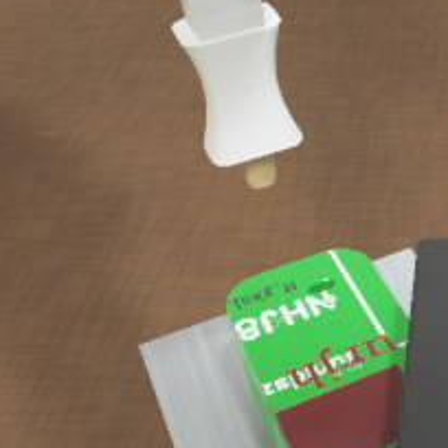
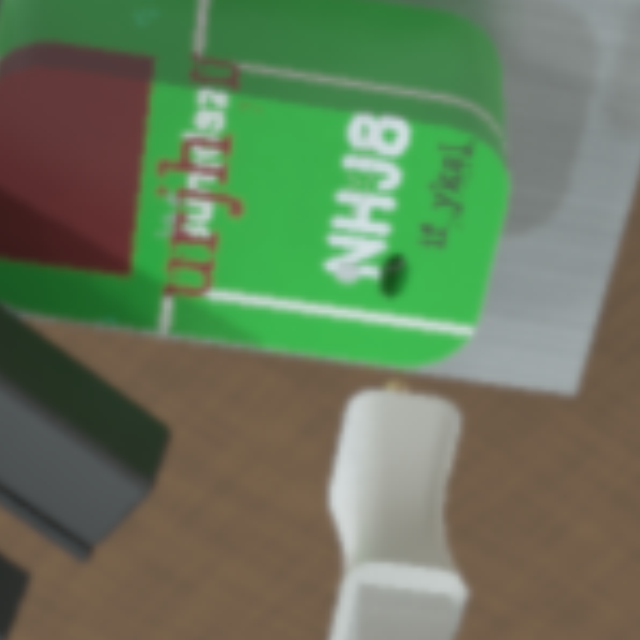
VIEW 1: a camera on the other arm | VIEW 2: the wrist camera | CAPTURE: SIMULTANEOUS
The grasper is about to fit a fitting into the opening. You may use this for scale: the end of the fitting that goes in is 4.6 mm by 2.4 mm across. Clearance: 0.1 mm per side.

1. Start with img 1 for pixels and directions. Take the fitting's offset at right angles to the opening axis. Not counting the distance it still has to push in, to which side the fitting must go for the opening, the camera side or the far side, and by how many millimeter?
To the far side, 2.1 mm.
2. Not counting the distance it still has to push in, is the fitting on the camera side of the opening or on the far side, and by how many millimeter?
On the camera side, 2.1 mm.
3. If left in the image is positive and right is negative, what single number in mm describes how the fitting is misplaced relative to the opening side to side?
+5.5 mm
